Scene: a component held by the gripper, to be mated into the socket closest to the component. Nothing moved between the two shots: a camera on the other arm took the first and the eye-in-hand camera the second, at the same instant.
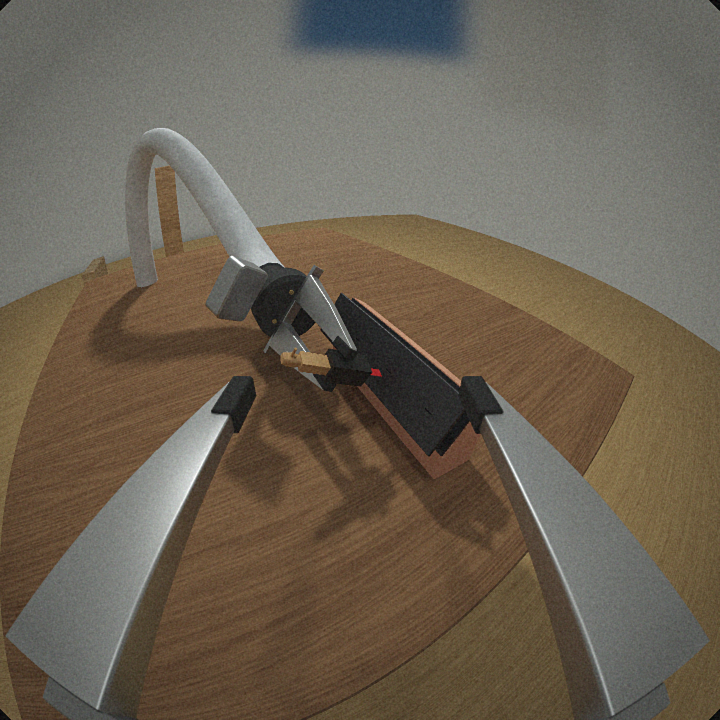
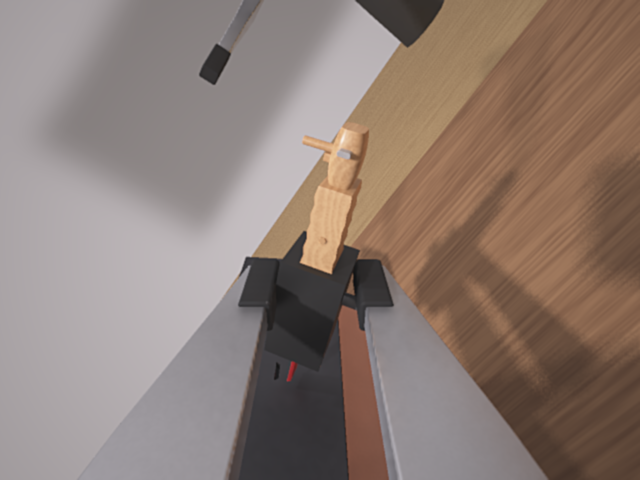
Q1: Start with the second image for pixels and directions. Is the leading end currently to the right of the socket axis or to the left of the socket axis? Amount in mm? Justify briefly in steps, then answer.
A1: Leading end at (292, 373), socket at (277, 370)
Gap along the axis ≈ 3.0 mm
Pushed straight in, it lands at (292, 379)
Its miss has a component of 14.9 px to the right
Scale that way ≈ 2.84 px/mm
Offset = 14.9 / 2.84 = 5.2 mm
Answer: right, 5.2 mm

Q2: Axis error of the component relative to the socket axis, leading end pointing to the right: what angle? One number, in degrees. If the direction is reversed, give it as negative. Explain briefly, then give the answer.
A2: Leading end at (292, 373)
50 mm back along its center line: (321, 258)
If it were straight, that would be at (297, 249)
The difference has a component of 24.2 px to the right
At about 3.63 px/mm, that's 24.2 / 3.63 = 6.7 mm
Its back end leans asin(6.7 / 50) = 8° that way, so its leading end points to the left
Answer: -8

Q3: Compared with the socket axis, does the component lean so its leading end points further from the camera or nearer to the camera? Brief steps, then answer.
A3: Leading end at (292, 373)
50 mm back along its center line: (321, 258)
If it were straight, that would be at (297, 249)
The difference has a component of 6.8 px nearer to the camera
At about 1.9 px/mm, that's 6.8 / 1.9 = 3.6 mm
Its back end leans asin(3.6 / 50) = 4° that way, so its leading end points further from the camera
Answer: further

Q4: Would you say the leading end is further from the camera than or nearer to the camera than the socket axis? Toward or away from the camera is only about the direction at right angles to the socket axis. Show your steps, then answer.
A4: The second image: leading end at (292, 373), socket at (277, 370)
The first image: leading end at (380, 373), socket at (388, 371)
Let g be the gap along the axis, d the offset away from the second image's camera, and s the offset to the right in the second image
s ≈ 5.3 mm
In the second image it looks -1.1 mm out along the axis: 0.65 g + 0.76 d - 0.02 s = -1.1
In the first image it looks 5.8 mm out along the axis: 0.69 g - 0.69 d + 0.22 s = 5.8
Solving: g = 2.9 mm, d = -3.8 mm
Answer: nearer

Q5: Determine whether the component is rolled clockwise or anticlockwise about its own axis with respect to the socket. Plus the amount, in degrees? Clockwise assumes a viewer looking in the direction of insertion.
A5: clockwise, 17°
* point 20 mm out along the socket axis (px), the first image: (371, 365)
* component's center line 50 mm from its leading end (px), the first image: (327, 365)
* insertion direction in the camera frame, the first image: [0.72, 0.23, 0.65]
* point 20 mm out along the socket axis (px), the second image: (277, 328)
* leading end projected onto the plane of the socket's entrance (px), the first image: (382, 374)

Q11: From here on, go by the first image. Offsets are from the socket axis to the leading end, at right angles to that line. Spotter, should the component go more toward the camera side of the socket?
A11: Yes

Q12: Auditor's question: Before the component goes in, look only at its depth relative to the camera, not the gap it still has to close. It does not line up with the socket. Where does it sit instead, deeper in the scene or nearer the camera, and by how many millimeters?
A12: Deeper in the scene, 5.3 mm
